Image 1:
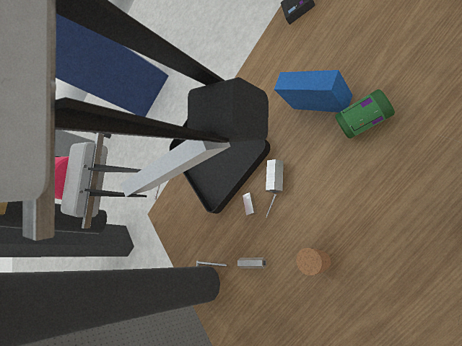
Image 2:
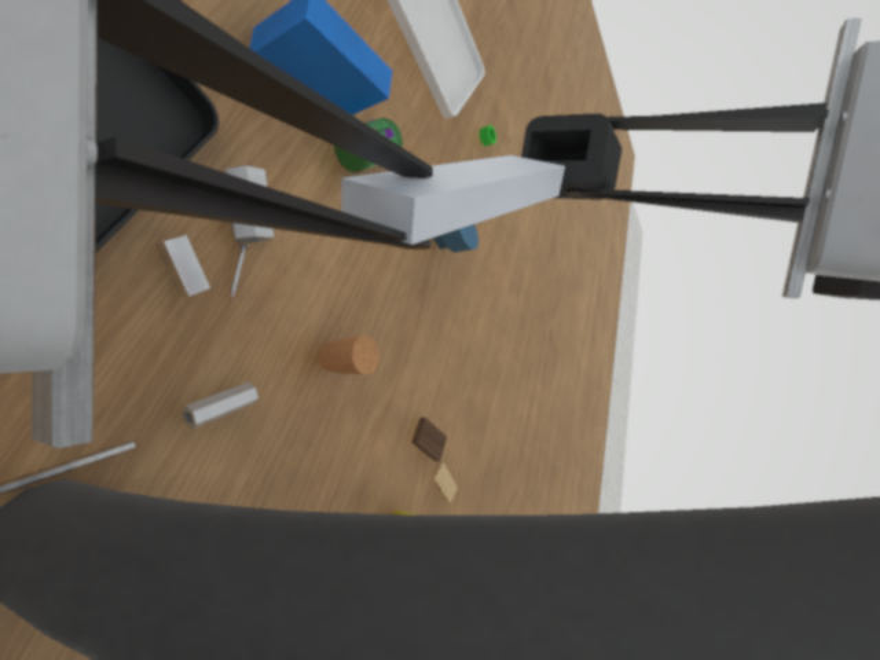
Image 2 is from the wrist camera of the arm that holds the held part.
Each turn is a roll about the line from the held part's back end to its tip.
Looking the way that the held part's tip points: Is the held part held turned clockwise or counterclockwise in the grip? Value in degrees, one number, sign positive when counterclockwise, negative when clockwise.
-19

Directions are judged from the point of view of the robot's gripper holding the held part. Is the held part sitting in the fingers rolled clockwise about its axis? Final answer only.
yes
